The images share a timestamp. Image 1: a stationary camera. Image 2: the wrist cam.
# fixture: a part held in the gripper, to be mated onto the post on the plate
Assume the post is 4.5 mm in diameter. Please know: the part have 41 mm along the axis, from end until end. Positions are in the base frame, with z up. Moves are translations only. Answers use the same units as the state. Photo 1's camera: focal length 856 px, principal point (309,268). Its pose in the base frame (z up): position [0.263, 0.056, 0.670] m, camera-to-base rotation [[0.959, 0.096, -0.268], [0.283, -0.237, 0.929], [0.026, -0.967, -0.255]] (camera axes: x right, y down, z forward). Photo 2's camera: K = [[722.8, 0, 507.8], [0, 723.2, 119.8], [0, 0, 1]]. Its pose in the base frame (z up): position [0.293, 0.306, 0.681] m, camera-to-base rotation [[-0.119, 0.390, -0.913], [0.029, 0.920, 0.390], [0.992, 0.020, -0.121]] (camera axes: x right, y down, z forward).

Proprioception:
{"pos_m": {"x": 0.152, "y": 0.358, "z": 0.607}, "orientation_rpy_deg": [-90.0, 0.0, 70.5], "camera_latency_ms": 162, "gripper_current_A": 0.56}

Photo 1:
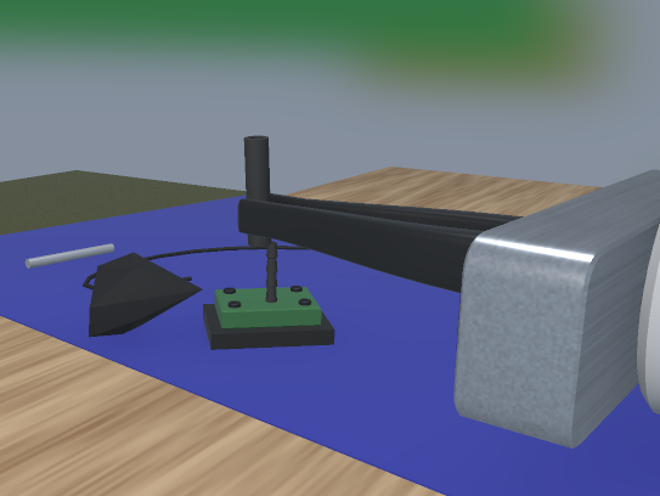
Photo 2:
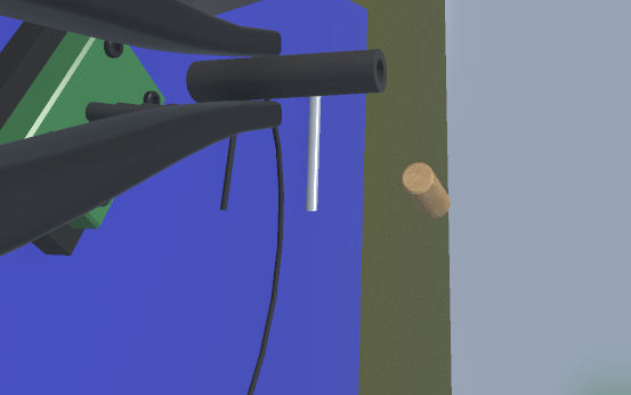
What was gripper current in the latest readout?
0.56 A
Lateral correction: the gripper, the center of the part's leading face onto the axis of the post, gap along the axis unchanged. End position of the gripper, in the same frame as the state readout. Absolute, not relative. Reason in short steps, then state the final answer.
Now at {"x": 0.152, "y": 0.358, "z": 0.607}
Move by {"x": 0.003, "y": 0.006, "z": 0.000}
x: 0.152 + 0.003 = 0.155
y: 0.358 + 0.006 = 0.364
z: 0.607 + 0.000 = 0.607
Final answer: {"x": 0.155, "y": 0.364, "z": 0.607}
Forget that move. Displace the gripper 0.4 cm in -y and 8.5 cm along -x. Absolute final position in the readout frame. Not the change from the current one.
{"x": 0.067, "y": 0.354, "z": 0.607}
